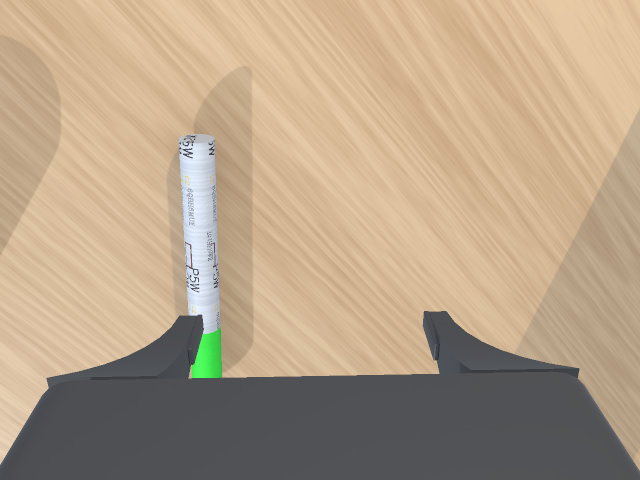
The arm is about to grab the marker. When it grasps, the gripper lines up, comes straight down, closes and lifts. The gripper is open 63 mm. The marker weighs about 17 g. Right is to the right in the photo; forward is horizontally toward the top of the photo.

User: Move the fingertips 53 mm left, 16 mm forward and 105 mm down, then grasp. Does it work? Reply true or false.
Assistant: false

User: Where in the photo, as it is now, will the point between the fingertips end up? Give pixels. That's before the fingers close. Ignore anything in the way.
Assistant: [187, 156]

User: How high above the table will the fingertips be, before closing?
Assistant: 25 mm
